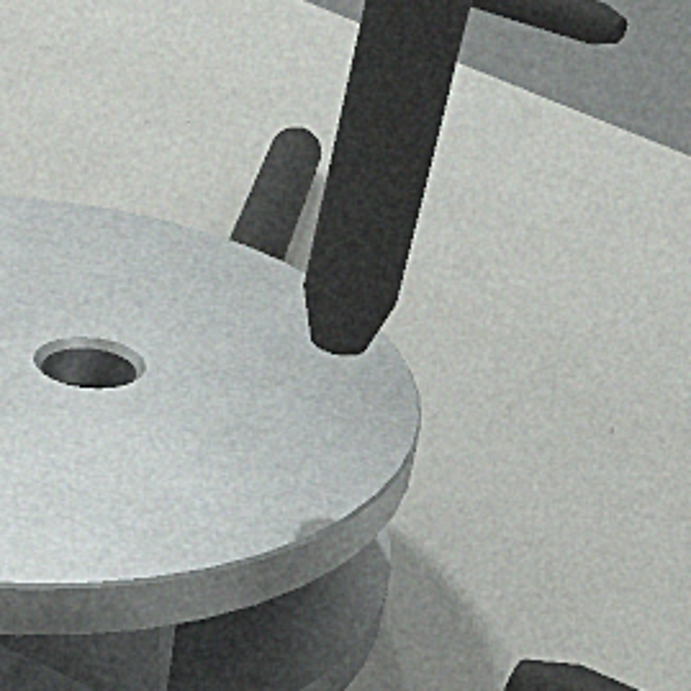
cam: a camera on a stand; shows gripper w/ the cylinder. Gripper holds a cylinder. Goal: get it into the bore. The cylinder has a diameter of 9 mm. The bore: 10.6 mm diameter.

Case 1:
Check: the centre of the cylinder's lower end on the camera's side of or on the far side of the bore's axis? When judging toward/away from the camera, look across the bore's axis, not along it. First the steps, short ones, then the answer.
Lower end at (338, 342), bore at (89, 362)
Gap along the axis ≈ 13.7 mm
Pushed straight in, it lands at (317, 464)
Its miss has a component of 73.0 px towards the camera
Scale that way ≈ 4.44 px/mm
Offset = 73.0 / 4.44 = 16.4 mm
So: camera's side
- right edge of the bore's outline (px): (137, 368)
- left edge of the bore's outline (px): (42, 356)
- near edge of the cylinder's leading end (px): (338, 355)
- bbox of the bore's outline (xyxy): [41, 340, 137, 384]
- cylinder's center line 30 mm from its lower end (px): (408, 43)
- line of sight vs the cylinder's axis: 64 degrees
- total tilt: 3 degrees
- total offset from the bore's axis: 30.0 mm
